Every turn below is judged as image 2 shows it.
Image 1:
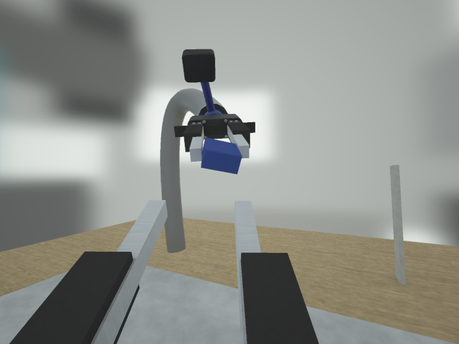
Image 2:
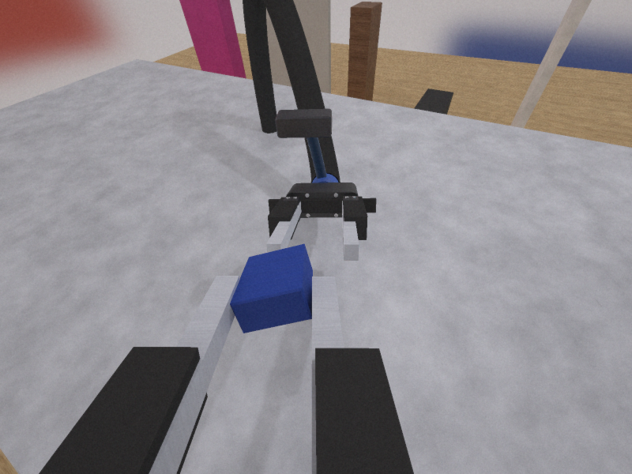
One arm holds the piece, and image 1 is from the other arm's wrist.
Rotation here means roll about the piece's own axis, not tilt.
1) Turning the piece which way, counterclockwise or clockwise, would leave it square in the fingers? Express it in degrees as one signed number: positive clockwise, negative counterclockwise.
15

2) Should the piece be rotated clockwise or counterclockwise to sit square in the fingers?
Clockwise
